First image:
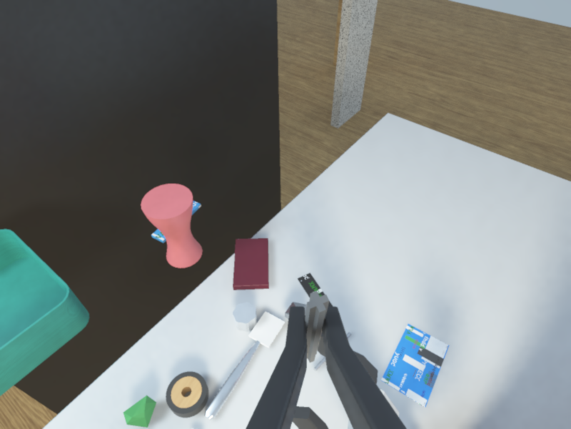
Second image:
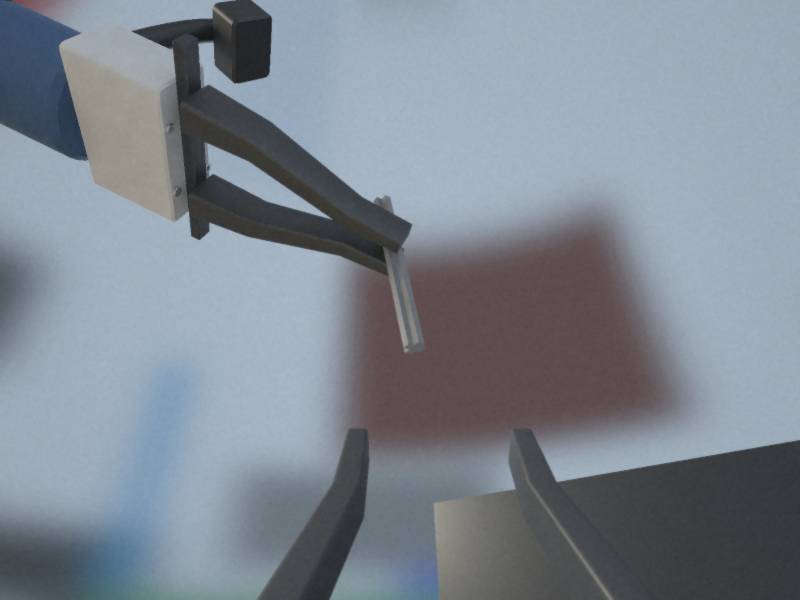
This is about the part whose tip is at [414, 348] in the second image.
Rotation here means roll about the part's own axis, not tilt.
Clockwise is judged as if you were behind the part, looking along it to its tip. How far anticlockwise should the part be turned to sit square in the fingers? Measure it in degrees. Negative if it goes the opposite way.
-23

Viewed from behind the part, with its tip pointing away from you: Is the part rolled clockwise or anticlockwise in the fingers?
anticlockwise

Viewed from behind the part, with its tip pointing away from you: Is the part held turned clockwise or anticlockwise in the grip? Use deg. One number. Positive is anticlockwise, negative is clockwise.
23

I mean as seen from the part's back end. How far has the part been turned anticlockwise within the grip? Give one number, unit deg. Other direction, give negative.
23
